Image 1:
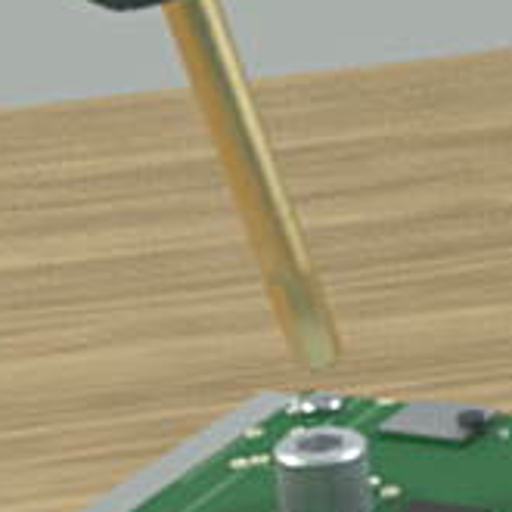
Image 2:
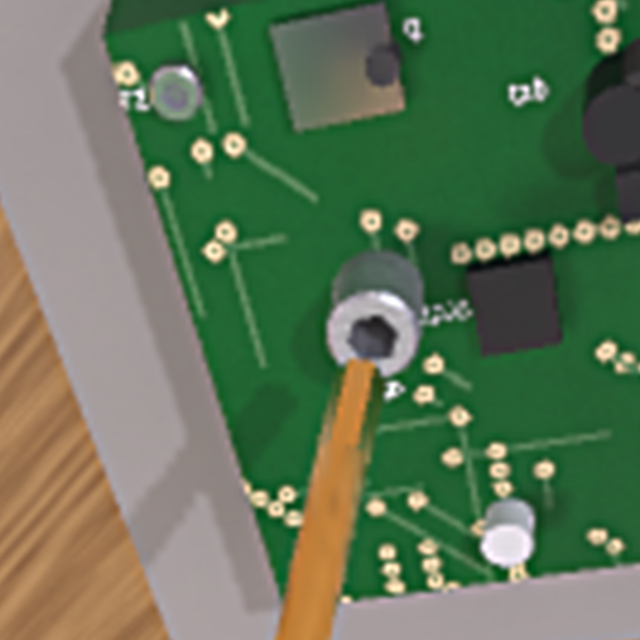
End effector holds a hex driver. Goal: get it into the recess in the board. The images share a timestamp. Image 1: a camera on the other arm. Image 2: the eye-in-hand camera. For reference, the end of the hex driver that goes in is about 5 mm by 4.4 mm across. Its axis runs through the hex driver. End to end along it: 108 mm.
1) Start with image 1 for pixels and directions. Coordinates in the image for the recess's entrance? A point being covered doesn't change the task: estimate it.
(319, 443)

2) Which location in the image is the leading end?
(321, 361)

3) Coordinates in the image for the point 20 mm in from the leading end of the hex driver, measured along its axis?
(253, 175)

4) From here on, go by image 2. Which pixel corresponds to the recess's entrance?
(372, 338)

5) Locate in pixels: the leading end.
(361, 374)

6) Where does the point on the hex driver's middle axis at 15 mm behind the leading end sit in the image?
(332, 506)

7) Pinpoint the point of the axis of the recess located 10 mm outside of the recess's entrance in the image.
(363, 405)

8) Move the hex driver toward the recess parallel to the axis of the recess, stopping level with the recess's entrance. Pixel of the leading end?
(369, 322)

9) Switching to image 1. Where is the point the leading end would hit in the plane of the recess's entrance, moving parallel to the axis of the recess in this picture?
(328, 436)

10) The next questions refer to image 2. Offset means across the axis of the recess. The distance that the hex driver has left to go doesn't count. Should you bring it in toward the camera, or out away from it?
Out away from it

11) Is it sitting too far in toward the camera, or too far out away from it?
Too far in toward the camera

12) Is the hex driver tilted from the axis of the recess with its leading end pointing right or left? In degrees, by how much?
4.0° right

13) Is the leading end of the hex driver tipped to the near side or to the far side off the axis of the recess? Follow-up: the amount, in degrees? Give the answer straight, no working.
13.3° to the near side
